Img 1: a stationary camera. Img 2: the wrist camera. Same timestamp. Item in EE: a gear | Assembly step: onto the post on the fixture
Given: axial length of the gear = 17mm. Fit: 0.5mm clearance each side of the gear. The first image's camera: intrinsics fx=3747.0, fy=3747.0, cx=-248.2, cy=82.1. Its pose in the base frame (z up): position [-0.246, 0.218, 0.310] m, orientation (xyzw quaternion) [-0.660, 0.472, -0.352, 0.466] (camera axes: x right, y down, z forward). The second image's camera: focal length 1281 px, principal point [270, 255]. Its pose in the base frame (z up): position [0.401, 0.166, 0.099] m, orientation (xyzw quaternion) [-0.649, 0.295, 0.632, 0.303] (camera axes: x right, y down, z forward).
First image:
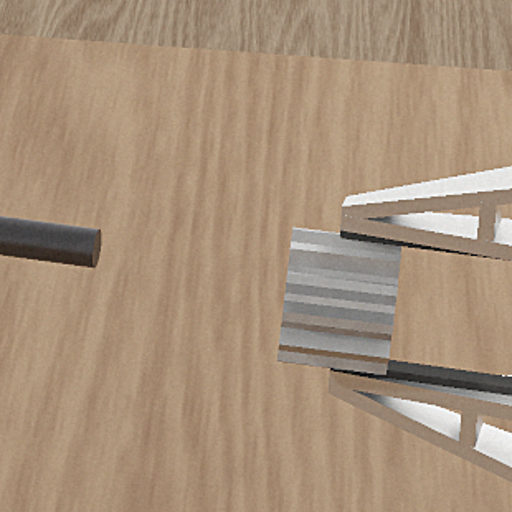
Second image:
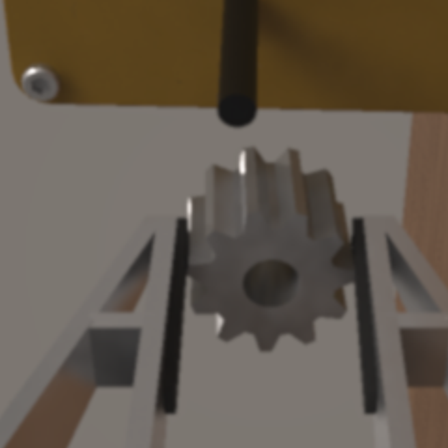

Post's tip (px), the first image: [97, 248]
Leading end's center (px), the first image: [284, 294]
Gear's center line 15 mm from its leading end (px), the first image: [382, 306]
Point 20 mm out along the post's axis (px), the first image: [223, 265]
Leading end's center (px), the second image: [266, 214]
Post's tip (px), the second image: [237, 111]
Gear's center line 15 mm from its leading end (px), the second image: [270, 276]
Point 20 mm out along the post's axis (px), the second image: [234, 189]
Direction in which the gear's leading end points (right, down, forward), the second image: [-0.04, -0.54, 0.84]
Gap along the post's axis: 29 mm
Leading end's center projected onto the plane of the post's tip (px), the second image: [266, 95]
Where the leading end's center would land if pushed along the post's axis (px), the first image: [99, 268]

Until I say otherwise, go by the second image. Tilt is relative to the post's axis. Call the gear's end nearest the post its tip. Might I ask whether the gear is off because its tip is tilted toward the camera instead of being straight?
No

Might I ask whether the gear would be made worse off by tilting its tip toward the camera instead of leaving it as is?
No

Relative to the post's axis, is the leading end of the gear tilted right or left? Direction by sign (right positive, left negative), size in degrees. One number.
-2

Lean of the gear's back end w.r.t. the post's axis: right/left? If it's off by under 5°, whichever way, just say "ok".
ok

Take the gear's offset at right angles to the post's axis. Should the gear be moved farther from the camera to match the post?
Yes

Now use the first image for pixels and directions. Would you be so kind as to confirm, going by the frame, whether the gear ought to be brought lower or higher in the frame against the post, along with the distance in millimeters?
Higher, 3 mm

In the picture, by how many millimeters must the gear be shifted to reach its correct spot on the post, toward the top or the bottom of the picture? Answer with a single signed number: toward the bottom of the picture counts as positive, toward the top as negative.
-3 mm

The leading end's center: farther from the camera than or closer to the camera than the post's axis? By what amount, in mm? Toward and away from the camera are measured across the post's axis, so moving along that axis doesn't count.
Farther, 4 mm

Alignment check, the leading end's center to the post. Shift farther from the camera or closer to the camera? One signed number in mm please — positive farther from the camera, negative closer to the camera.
-4
